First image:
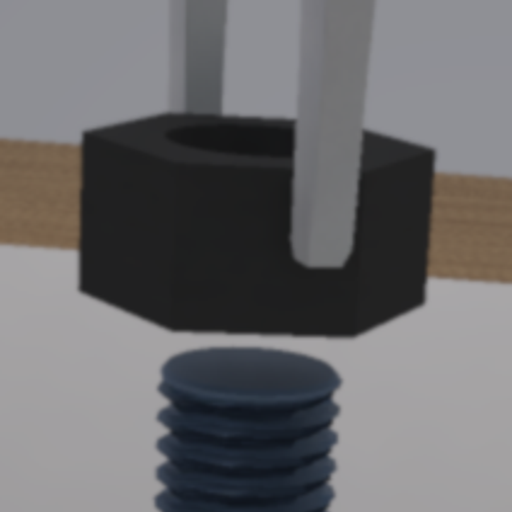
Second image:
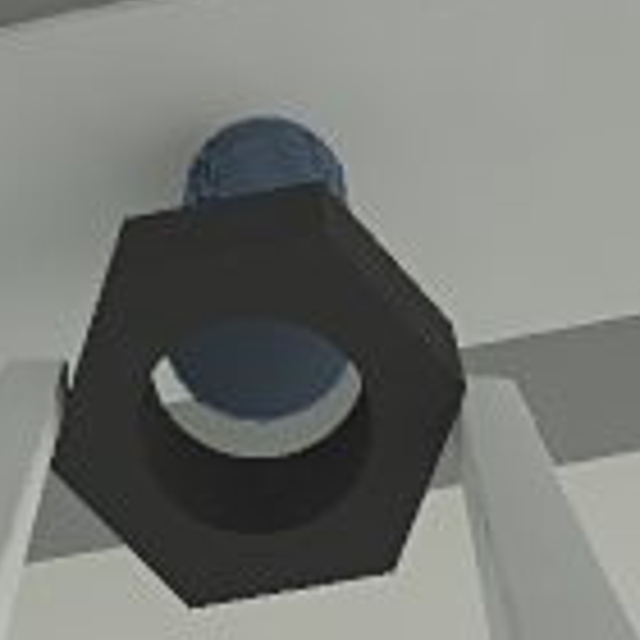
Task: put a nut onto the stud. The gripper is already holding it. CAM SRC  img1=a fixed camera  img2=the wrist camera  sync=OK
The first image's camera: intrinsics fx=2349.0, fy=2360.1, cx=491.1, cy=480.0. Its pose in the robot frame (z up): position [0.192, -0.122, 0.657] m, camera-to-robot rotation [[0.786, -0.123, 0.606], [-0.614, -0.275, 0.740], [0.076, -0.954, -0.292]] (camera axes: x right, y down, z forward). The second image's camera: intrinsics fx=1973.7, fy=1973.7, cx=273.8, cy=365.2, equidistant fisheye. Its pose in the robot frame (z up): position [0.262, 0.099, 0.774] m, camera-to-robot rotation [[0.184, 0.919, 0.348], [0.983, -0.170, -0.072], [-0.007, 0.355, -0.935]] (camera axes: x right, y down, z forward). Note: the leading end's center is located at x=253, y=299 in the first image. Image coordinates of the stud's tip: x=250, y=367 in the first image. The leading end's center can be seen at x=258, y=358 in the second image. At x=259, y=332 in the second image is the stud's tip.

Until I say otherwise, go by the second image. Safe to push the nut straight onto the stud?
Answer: Yes. It's lined up and straight, so slide it straight on.
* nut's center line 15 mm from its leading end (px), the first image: x=260, y=159
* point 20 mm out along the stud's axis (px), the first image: x=259, y=182
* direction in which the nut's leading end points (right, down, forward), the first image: [-0.08, 0.95, 0.29]
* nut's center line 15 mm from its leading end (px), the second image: x=255, y=419
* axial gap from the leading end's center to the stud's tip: 7.4 mm
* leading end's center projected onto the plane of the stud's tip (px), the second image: x=259, y=331
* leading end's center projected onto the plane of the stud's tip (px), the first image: x=250, y=367
